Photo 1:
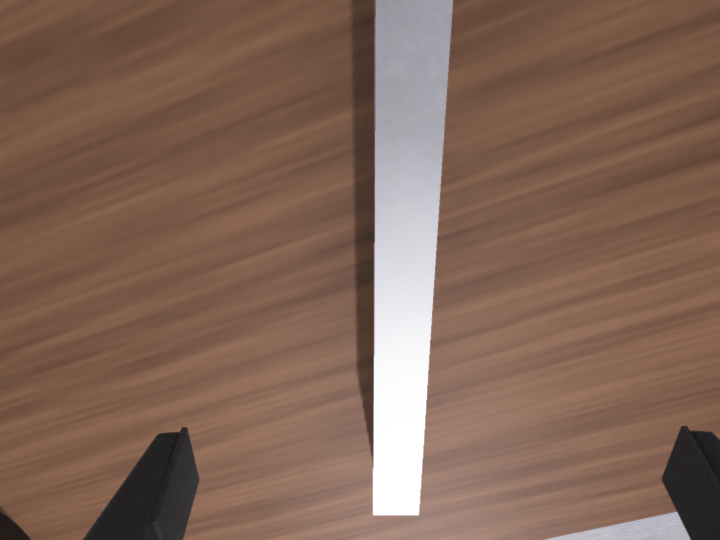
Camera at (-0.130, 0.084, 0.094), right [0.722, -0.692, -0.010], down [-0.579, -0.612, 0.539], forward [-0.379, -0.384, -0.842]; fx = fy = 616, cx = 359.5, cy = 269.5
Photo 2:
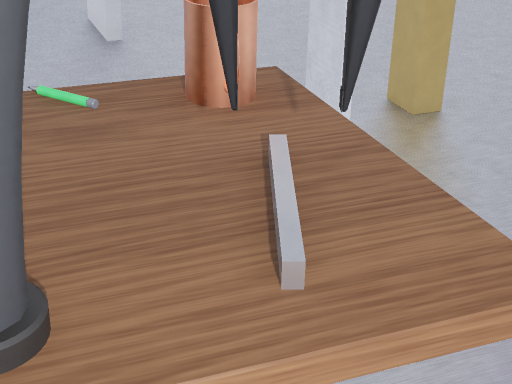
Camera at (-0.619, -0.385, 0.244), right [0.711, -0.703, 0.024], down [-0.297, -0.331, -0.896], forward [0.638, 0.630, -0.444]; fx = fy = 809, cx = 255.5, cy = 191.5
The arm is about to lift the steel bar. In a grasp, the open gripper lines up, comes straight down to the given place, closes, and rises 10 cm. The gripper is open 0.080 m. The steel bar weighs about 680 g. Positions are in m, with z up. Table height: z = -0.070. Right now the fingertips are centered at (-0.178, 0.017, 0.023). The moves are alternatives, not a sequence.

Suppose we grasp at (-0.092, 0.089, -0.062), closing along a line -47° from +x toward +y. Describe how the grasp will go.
It swings in the fingers, since they grip too far from its center of mass.

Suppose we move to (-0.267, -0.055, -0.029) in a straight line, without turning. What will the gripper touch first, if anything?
Nothing

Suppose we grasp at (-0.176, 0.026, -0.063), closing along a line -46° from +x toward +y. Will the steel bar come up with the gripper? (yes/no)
yes

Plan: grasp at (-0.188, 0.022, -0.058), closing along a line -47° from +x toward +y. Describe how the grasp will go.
It's held firmly, and lifts cleanly.

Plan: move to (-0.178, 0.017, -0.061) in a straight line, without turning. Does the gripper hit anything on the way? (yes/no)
no

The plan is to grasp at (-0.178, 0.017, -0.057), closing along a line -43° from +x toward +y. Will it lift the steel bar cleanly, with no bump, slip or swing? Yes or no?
Yes
